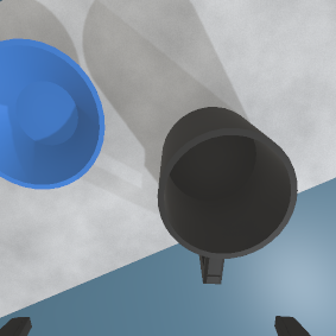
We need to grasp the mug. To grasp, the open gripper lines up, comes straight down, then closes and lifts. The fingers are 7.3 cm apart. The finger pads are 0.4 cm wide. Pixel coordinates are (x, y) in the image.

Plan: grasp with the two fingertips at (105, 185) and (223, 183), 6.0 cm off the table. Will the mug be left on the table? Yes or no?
No
